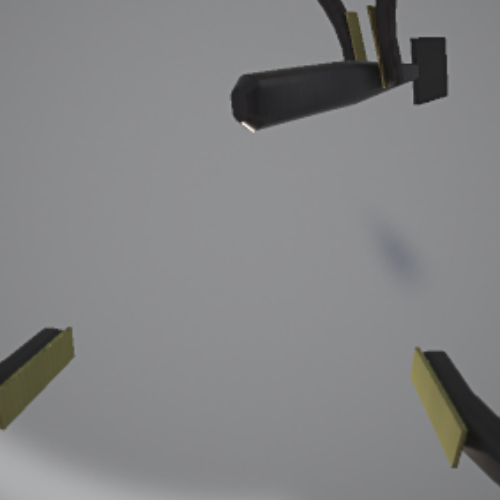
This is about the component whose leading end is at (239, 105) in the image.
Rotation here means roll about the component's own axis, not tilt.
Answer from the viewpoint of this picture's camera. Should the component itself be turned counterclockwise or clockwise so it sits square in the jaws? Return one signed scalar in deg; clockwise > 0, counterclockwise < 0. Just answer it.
-8
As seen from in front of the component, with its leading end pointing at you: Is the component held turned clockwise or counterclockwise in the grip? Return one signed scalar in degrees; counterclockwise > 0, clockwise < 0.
-8
